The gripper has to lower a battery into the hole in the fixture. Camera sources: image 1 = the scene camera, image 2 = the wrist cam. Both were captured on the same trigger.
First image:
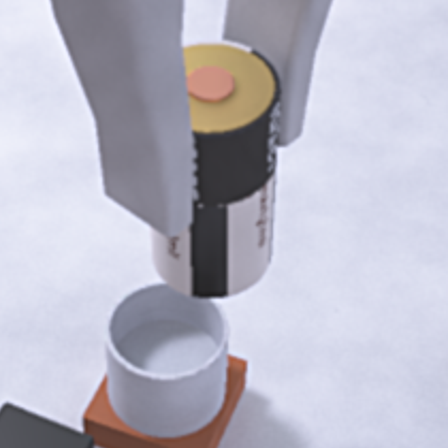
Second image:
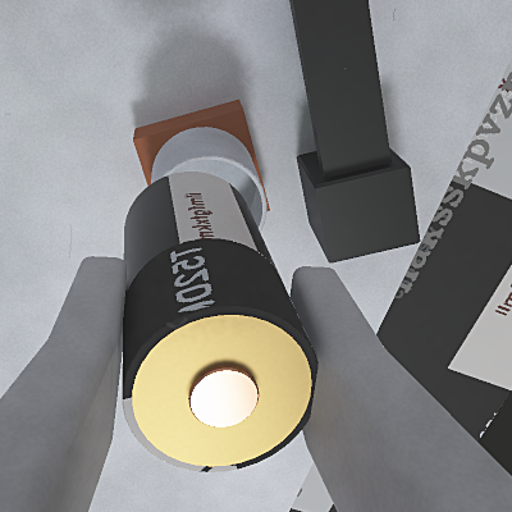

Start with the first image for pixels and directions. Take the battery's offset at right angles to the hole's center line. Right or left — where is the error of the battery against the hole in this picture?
Right

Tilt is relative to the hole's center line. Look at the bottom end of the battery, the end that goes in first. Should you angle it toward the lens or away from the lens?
toward

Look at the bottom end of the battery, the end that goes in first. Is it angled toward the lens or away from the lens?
away

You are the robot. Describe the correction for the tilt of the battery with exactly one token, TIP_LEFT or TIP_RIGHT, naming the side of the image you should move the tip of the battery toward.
TIP_LEFT
